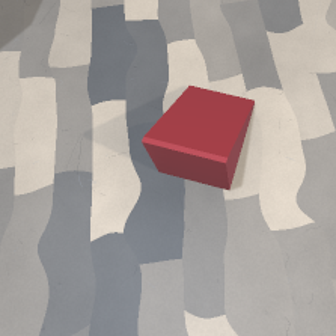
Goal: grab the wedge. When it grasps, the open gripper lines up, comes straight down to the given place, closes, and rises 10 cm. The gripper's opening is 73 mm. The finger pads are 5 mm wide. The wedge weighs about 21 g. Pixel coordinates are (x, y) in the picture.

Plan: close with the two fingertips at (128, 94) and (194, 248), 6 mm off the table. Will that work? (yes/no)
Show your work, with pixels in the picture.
Way in: clear.
The fingers overlap it by 27 mm from their tips.
They meet a corner or a slope.
That's too steep for friction to hold.
Answer: no
